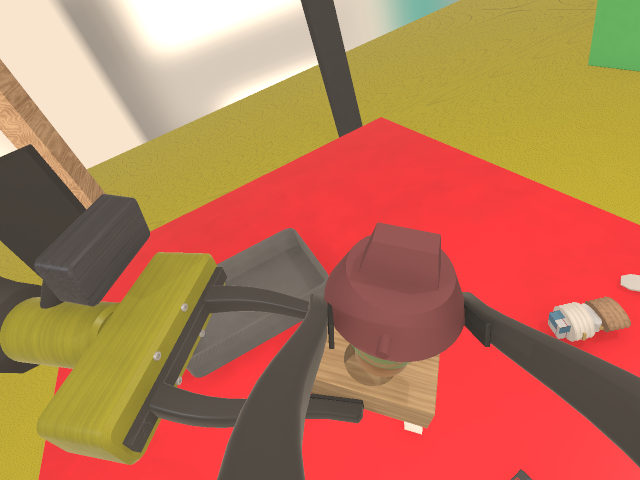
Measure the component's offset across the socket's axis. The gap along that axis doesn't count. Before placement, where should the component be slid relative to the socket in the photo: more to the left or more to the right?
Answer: It should be slid more to the left.

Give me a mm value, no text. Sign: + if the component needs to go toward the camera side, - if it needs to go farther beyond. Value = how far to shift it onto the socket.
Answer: -1
